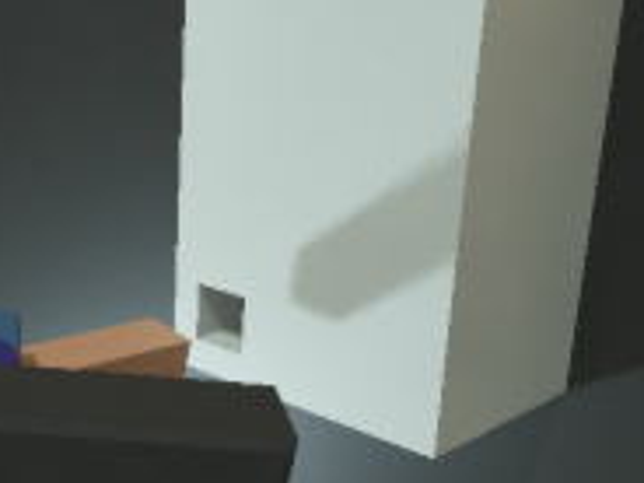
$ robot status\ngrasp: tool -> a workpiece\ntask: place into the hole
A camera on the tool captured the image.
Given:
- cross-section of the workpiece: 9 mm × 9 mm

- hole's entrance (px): (219, 318)
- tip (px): (166, 353)
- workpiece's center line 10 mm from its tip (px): (122, 365)
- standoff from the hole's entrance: 15.0 mm
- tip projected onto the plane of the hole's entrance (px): (228, 332)
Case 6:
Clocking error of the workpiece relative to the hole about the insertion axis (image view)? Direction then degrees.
CW 8.6 deg
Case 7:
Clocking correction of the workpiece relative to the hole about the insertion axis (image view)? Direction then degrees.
CCW 8.6 deg
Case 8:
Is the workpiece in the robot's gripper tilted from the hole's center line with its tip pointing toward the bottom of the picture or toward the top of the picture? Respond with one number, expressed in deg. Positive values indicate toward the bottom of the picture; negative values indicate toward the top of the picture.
3.1
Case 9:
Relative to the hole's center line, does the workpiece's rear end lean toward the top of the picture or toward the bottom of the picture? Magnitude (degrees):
3.1° up
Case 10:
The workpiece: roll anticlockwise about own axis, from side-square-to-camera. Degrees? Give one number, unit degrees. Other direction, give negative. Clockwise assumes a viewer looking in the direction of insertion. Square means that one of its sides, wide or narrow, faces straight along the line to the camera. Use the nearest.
-35.1
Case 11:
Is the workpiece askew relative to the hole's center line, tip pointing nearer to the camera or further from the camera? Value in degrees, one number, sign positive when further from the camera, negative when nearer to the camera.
1.6
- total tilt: 3.4°
